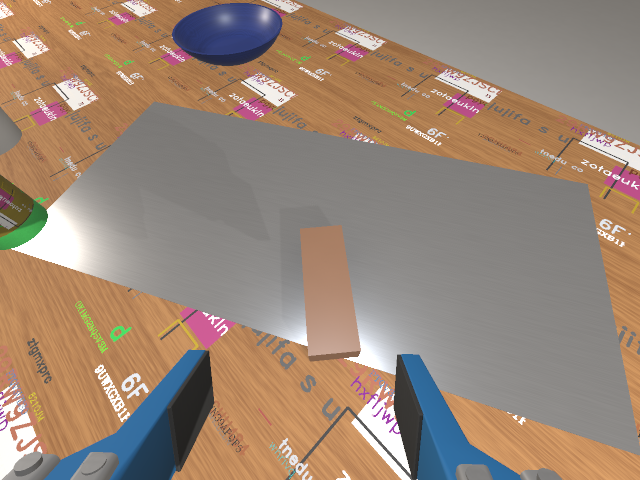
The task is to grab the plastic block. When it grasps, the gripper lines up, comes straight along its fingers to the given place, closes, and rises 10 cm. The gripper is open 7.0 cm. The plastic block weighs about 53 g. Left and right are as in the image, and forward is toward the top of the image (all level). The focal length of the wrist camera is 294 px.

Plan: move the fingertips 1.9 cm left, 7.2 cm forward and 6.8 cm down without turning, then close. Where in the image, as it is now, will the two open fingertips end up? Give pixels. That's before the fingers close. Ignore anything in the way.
(237, 278) and (335, 280)

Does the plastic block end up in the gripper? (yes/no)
no
